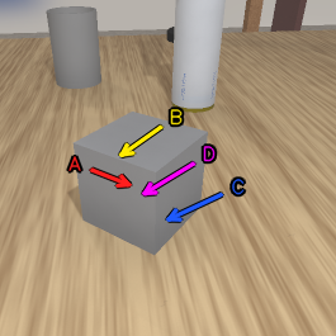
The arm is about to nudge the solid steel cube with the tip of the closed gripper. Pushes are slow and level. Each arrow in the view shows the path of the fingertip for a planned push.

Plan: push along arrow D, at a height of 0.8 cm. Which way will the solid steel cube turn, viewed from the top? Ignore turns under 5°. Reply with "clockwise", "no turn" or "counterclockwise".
counterclockwise
